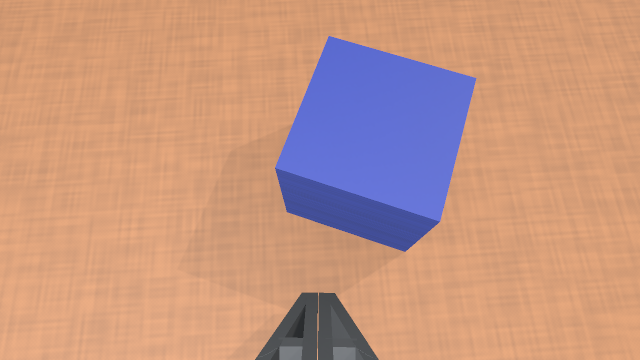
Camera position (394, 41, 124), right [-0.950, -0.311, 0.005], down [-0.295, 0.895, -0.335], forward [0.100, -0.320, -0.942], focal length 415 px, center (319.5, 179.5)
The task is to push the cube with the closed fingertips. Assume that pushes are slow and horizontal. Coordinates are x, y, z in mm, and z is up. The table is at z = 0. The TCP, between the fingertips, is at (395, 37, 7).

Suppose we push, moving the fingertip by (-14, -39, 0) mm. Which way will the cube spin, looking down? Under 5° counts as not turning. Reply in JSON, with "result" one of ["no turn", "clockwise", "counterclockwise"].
{"result": "counterclockwise"}
